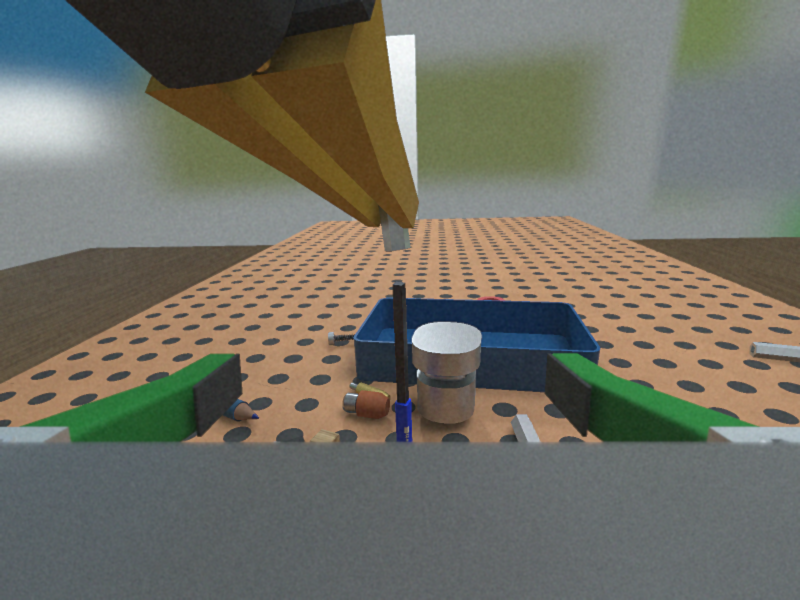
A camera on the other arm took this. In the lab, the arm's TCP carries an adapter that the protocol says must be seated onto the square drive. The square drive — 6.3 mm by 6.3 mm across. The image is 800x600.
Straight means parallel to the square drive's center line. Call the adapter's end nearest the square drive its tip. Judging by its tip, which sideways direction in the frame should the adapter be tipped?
Left
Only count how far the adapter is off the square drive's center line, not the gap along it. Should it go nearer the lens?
Yes
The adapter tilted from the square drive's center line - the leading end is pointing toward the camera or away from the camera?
Toward
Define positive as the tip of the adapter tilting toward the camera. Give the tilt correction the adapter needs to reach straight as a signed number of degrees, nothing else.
-8
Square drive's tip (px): (398, 283)
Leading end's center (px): (397, 249)
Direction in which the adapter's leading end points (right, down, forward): [0.13, 0.97, 0.19]
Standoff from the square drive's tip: 19.9 mm
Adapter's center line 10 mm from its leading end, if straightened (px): (397, 233)
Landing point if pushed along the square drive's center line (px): (398, 281)
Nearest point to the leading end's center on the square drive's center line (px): (397, 251)
